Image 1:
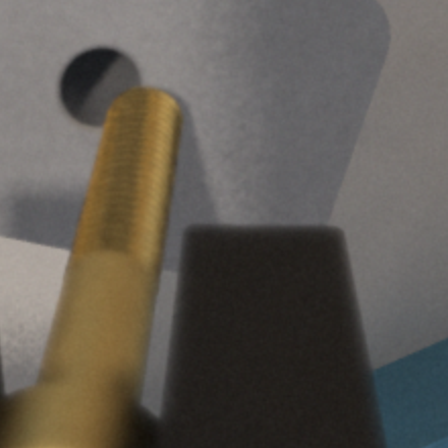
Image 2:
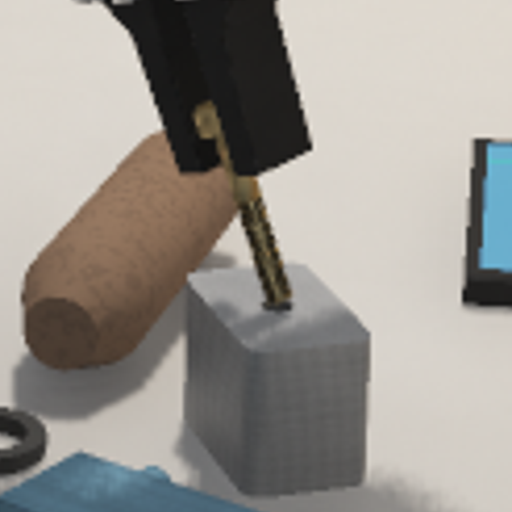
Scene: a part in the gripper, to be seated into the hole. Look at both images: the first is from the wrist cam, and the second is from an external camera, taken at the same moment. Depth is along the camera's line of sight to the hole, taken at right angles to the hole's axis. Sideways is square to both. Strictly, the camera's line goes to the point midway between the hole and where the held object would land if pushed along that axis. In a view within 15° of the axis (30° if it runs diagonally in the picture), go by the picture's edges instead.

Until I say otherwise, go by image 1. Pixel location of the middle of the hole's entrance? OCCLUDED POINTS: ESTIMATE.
(101, 89)
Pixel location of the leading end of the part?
(145, 118)
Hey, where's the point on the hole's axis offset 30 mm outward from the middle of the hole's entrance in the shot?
(181, 236)
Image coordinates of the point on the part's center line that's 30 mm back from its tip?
(92, 374)
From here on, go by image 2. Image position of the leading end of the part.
(279, 299)
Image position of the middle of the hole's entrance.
(277, 304)
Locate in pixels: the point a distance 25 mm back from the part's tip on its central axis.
(244, 185)
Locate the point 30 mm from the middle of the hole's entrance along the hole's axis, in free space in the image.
(281, 166)
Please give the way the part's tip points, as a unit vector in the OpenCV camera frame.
[0.30, 0.94, 0.19]
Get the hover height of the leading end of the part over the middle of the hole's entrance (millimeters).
2.6 mm
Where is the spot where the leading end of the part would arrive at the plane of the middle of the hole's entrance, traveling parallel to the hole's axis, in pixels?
(279, 311)
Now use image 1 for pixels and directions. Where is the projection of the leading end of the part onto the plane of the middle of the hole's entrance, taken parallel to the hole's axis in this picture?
(139, 108)
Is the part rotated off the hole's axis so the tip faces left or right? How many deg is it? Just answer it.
Right, 19 degrees
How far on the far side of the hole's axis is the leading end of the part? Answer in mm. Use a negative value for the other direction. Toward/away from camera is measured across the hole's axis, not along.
+3.0
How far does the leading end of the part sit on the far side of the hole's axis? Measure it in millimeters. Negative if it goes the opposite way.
+3.0
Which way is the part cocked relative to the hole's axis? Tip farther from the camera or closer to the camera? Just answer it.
Closer
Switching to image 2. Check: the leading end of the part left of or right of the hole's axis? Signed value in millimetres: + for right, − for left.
+0.5
